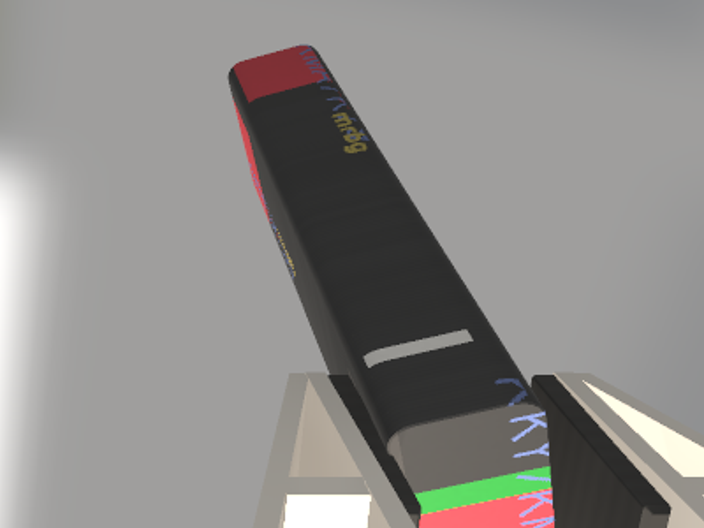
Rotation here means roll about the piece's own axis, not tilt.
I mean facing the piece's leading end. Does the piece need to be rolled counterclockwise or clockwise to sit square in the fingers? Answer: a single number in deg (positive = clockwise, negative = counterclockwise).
-18
